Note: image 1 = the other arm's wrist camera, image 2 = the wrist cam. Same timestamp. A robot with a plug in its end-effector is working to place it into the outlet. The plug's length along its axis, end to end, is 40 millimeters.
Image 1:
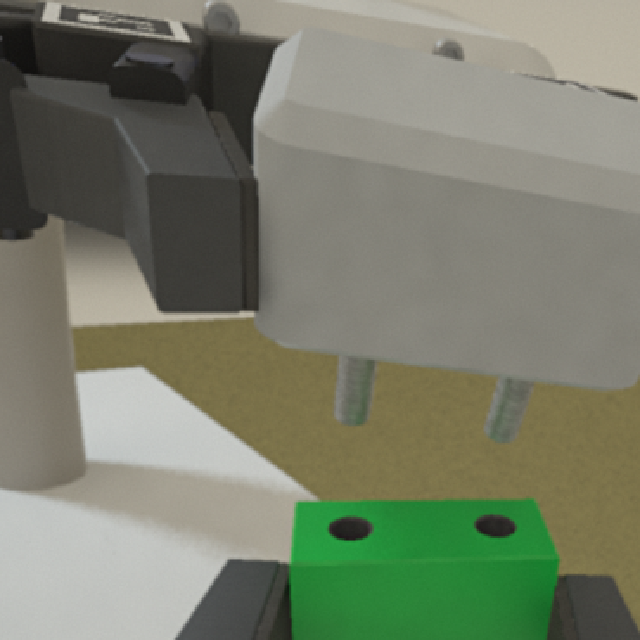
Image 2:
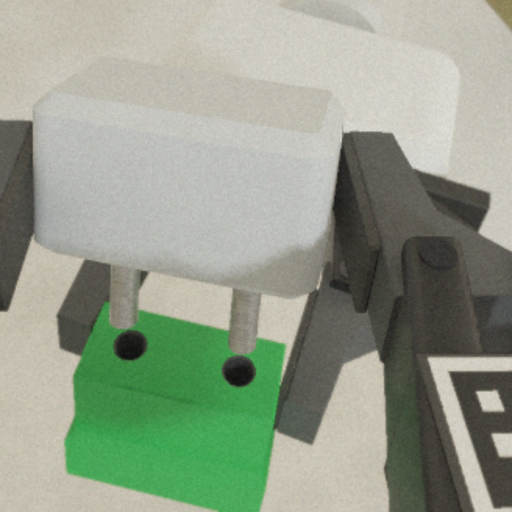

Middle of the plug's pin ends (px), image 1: (427, 425)
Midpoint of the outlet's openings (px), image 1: (424, 527)
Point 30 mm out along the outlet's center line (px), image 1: (437, 303)
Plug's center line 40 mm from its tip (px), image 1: (499, 104)
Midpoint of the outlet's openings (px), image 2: (184, 358)
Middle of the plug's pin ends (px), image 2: (181, 334)
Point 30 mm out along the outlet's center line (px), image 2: (197, 240)
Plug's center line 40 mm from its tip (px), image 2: (198, 91)
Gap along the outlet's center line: 12.8 mm
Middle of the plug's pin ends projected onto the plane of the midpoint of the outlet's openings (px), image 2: (177, 380)
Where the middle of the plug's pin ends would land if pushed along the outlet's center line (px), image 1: (422, 510)
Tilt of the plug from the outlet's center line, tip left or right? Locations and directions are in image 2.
Right
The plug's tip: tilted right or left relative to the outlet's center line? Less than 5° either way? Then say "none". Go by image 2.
none
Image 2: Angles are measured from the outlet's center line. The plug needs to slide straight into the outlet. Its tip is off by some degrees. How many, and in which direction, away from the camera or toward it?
18 degrees, toward the camera.
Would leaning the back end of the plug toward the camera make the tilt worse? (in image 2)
No
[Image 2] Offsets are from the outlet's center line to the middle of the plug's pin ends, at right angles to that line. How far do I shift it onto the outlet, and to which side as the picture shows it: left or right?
0.8 mm to the right
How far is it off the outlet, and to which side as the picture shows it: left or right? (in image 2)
0.8 mm to the left
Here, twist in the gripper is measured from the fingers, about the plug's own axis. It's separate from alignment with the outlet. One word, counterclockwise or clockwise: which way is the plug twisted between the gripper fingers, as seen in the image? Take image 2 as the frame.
clockwise
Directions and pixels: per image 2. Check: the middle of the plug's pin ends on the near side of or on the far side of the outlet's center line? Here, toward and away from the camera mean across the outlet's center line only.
Near side
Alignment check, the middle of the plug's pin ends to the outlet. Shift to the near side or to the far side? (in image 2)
Far side
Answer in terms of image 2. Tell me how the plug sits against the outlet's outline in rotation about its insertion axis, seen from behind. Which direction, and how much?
Clockwise, 3 degrees
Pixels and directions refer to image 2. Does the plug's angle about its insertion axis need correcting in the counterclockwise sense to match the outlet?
Yes.
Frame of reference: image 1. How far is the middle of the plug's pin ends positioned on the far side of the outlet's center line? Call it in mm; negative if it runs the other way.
4.0
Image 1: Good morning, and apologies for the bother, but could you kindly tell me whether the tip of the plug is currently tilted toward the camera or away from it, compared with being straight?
Away
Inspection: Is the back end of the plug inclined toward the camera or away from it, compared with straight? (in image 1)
The back end is inclined 17° toward the camera.
